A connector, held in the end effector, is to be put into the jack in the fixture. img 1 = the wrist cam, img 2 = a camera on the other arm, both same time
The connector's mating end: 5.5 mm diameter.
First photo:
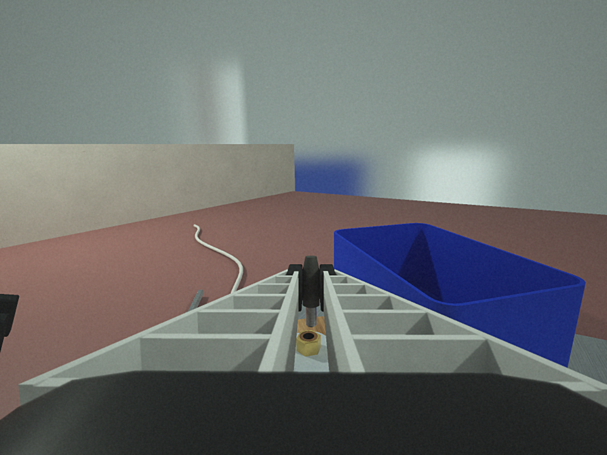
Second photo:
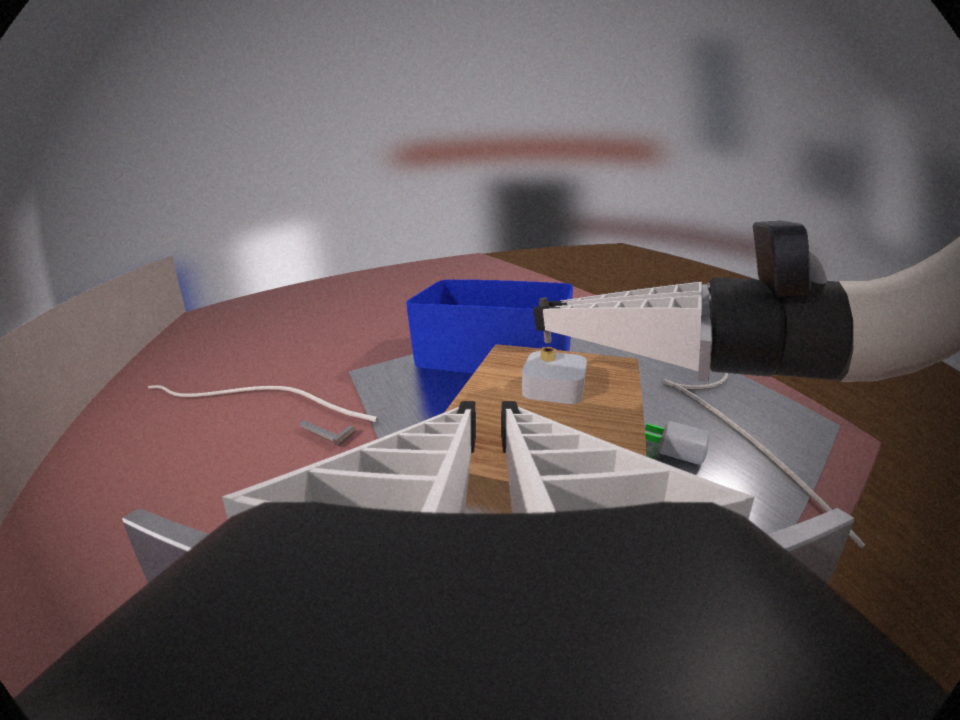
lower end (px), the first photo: x=311, y=325
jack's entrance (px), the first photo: x=308, y=336
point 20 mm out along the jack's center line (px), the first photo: x=307, y=300
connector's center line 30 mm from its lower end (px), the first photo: x=311, y=267
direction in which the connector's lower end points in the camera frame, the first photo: [0.01, 1.00, 0.10]
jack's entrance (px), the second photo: x=548, y=349
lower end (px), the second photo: x=548, y=342
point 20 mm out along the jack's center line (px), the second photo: x=548, y=326
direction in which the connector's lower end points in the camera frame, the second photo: [0.17, 0.92, 0.35]
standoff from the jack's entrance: 5.4 mm
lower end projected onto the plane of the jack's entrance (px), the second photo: x=548, y=349
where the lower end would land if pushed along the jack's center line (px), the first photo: x=311, y=335
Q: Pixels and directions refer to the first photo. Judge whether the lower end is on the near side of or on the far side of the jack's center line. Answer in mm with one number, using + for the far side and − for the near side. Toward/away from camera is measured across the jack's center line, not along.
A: +0.7
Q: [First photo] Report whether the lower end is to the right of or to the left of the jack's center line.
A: right
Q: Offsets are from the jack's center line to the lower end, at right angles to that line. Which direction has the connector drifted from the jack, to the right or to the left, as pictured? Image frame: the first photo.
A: It has drifted to the right.
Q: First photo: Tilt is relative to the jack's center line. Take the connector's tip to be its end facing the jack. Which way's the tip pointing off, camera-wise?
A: Toward the camera.
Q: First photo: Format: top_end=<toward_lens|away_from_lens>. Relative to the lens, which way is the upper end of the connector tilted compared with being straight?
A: top_end=away_from_lens
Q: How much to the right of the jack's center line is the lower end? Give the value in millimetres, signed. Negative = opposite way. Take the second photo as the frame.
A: -0.1
